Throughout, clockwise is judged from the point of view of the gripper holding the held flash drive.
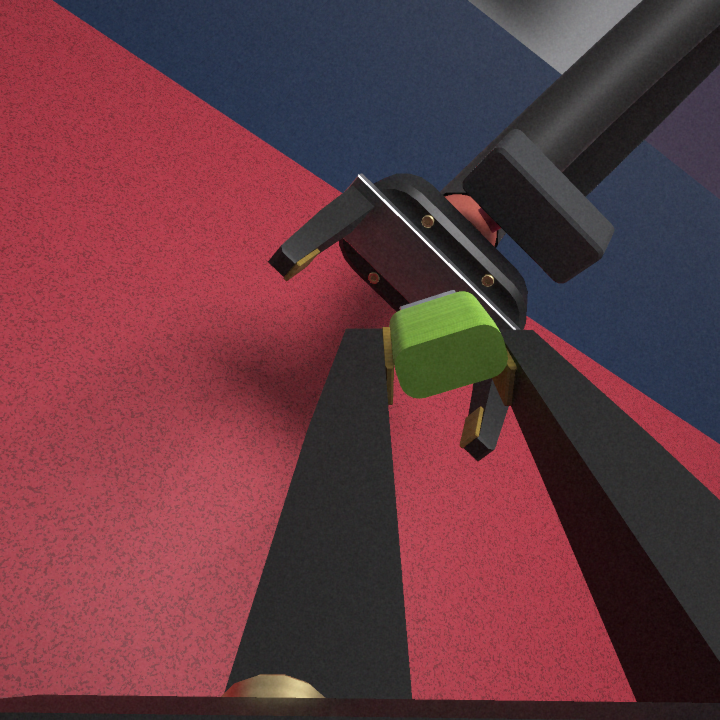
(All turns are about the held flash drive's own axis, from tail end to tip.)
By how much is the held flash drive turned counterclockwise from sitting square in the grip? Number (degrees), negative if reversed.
19
